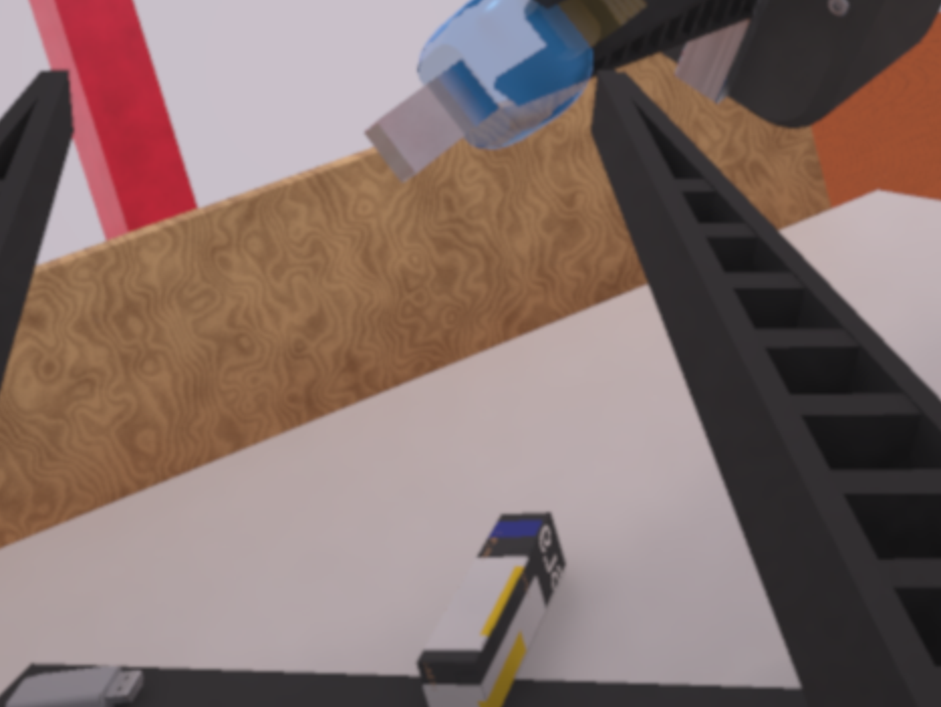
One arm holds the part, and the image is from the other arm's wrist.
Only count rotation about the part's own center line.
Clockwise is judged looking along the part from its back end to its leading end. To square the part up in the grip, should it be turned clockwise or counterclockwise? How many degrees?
29° clockwise
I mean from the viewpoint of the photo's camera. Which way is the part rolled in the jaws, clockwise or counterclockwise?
clockwise
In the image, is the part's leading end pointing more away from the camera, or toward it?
toward
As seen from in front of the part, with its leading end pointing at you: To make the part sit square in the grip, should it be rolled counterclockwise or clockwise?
counterclockwise
